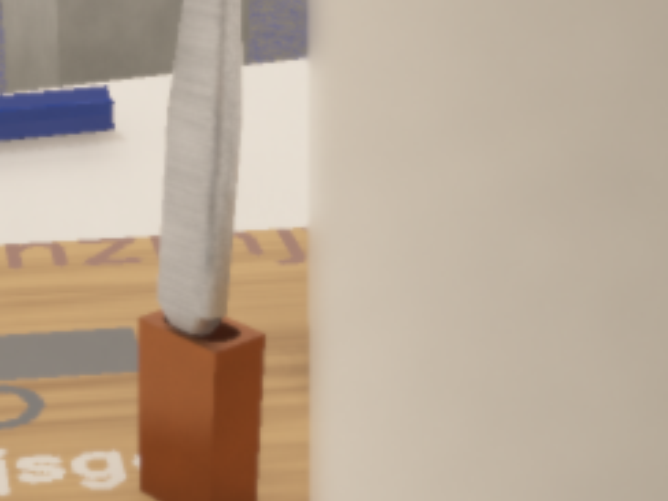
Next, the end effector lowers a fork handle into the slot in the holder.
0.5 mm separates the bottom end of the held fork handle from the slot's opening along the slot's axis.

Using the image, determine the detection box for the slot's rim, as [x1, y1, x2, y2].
[163, 309, 240, 342]
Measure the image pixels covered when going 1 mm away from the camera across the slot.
2.1
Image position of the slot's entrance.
(201, 325)
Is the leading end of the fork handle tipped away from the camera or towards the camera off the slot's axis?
towards
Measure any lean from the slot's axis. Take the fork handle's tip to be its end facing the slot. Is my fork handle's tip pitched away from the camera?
No.
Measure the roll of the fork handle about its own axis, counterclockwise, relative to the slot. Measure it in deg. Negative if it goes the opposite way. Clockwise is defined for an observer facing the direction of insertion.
-3
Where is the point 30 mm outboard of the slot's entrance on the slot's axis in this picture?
(205, 163)
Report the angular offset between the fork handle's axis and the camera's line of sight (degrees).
73
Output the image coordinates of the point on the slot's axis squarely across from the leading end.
(201, 323)
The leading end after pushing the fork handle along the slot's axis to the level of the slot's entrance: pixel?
(190, 329)
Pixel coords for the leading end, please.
(190, 327)
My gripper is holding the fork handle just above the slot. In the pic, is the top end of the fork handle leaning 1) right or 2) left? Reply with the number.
1
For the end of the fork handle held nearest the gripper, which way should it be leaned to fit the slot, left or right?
left
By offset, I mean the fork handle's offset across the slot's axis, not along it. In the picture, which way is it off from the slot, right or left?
left
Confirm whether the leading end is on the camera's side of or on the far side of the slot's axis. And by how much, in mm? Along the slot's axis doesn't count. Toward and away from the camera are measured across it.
2 mm to the camera's side
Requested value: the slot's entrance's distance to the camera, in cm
29.8 cm
